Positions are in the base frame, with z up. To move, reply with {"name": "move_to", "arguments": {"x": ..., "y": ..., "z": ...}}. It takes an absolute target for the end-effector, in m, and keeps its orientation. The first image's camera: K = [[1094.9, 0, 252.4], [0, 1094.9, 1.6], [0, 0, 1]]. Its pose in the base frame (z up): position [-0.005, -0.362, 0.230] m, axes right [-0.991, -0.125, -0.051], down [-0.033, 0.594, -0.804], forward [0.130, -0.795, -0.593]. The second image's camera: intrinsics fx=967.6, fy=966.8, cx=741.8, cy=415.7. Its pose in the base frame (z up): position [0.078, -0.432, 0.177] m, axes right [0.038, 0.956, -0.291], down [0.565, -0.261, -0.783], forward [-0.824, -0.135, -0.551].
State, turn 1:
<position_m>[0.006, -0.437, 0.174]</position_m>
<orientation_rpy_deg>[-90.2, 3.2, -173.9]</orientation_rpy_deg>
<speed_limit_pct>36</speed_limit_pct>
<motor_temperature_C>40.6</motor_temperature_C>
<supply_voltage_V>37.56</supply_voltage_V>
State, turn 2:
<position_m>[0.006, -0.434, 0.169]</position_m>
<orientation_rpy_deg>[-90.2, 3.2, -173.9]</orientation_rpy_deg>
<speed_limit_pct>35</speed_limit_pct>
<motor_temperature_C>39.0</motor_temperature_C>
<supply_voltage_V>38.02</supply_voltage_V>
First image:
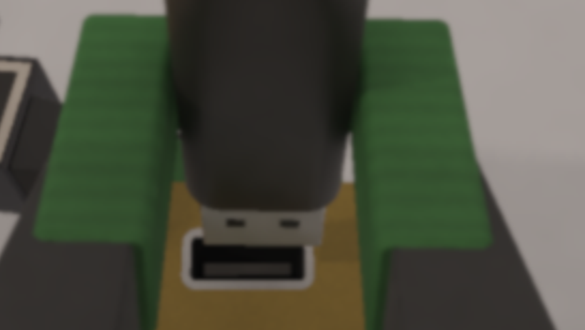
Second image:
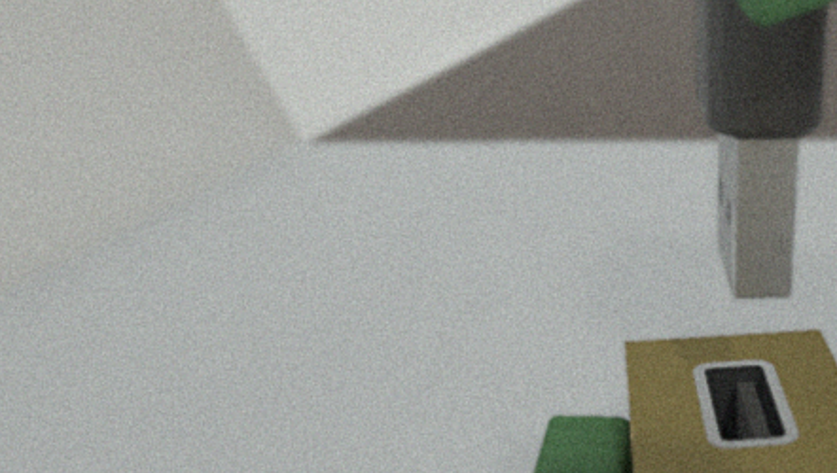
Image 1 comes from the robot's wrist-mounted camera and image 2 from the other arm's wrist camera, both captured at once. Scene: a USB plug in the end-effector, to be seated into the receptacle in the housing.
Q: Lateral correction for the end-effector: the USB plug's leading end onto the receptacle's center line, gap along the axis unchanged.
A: {"name": "move_to", "arguments": {"x": 0.008, "y": -0.435, "z": 0.169}}
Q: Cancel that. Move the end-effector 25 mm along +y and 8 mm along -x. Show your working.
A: Now at [0.006, -0.434, 0.169]
Move by [-0.008, 0.025, 0.000]
x: 0.006 - 0.008 = -0.002
y: -0.434 + 0.025 = -0.409
z: 0.169 + 0.000 = 0.169
Answer: {"name": "move_to", "arguments": {"x": -0.002, "y": -0.409, "z": 0.169}}
